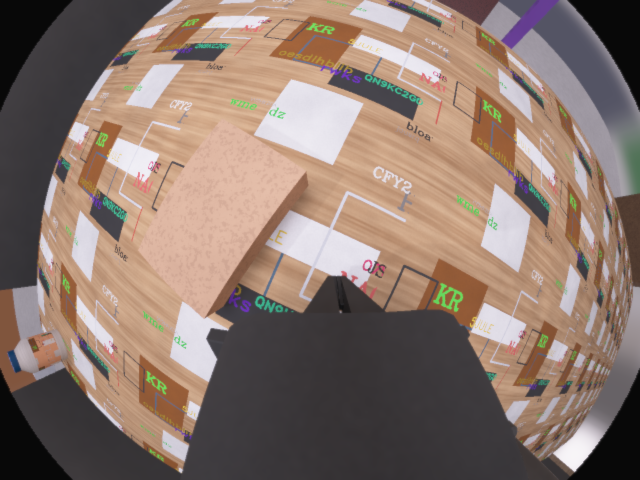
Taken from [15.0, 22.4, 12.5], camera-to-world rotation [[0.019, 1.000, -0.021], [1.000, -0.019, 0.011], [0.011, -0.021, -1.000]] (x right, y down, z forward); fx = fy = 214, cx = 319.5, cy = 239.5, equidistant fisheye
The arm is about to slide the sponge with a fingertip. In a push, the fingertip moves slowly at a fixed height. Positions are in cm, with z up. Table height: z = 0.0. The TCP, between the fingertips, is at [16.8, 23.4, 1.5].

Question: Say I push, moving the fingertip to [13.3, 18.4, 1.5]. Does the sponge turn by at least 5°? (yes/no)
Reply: yes

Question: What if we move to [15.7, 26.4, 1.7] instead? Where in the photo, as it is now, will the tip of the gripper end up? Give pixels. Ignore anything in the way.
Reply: [392, 255]

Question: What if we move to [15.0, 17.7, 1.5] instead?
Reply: [231, 245]

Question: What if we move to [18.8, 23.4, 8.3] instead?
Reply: [359, 399]

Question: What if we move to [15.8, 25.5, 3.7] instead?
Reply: [389, 262]
